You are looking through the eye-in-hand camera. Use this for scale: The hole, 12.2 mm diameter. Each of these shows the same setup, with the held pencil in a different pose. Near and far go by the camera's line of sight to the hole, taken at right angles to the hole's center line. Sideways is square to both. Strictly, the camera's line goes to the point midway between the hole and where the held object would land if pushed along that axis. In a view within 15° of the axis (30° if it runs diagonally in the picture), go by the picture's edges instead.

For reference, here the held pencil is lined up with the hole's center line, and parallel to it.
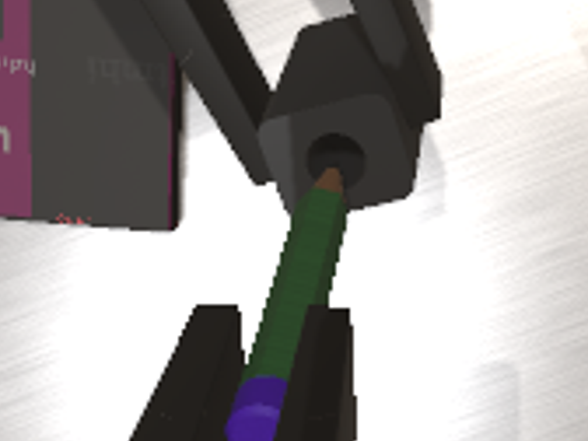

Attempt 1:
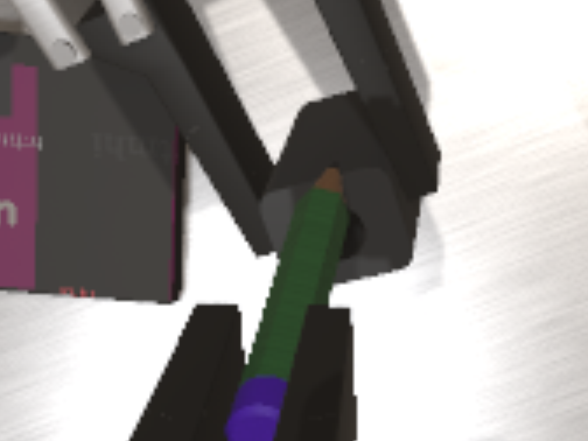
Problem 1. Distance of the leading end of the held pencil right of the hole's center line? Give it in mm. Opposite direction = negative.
-4.1
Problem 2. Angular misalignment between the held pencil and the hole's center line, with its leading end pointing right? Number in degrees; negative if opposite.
-1
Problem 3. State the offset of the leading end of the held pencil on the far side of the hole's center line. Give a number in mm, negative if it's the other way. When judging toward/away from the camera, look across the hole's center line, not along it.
-14.5
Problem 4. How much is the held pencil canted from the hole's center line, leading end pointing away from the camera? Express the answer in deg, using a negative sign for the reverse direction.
-3
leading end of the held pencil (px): (335, 163)

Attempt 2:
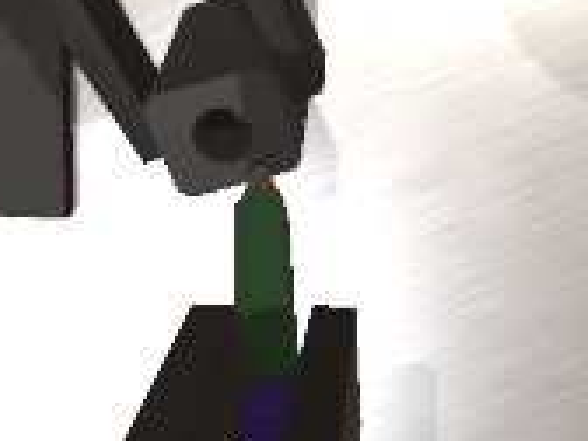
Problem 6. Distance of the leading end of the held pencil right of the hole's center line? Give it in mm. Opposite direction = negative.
8.3
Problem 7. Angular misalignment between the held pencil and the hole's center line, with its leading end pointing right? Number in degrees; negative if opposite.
-5
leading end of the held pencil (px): (260, 160)

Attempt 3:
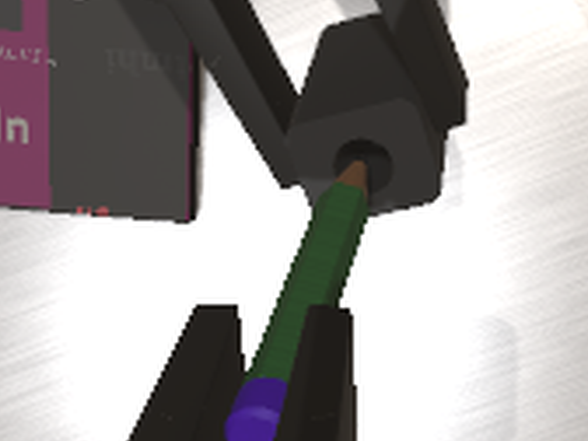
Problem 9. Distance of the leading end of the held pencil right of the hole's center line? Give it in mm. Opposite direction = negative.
-0.7
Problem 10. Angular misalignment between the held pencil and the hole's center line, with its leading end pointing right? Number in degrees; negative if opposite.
3
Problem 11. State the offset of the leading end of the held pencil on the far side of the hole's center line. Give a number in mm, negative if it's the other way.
-2.9
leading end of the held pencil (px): (362, 156)

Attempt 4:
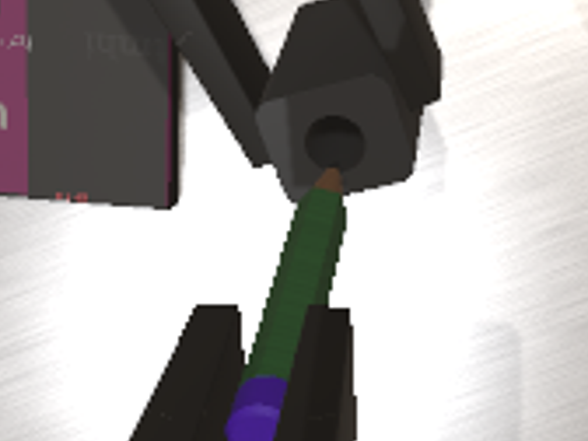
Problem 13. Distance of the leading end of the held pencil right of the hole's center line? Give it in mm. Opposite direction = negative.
1.0
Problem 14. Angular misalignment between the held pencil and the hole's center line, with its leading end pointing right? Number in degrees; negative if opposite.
0
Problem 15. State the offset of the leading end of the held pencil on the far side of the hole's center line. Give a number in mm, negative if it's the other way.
3.9
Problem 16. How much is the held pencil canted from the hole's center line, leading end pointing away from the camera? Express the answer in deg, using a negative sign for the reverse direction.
1
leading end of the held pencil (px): (335, 163)

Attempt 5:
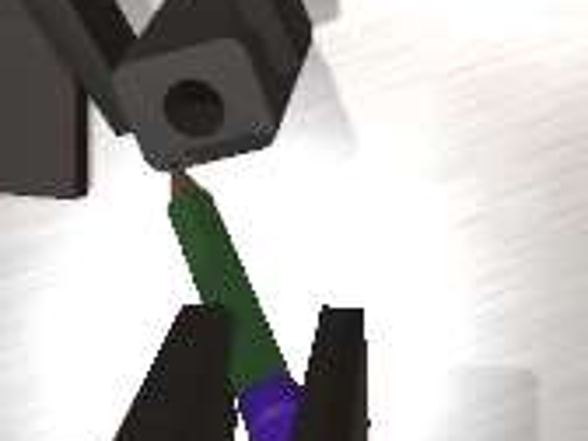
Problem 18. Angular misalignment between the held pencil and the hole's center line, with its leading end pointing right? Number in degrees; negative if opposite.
-18
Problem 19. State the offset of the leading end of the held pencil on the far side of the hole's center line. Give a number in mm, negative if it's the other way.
9.9
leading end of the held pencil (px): (172, 162)

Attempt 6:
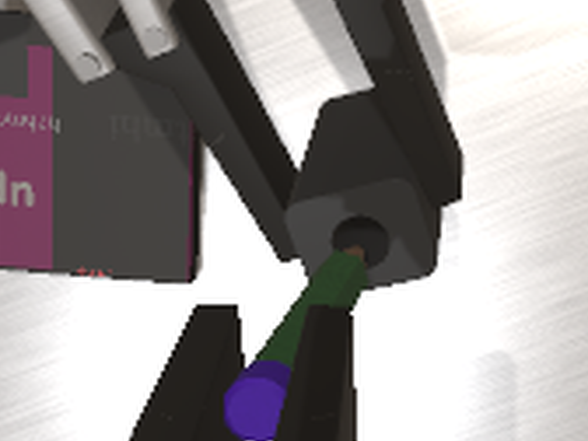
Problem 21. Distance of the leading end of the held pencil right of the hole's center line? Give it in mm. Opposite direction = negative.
0.2
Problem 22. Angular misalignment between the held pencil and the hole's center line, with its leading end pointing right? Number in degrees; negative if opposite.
6
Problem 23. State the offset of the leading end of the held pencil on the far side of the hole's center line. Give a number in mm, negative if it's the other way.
0.3
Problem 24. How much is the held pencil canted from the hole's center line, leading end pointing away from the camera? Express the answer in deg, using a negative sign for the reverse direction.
12
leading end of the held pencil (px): (360, 247)
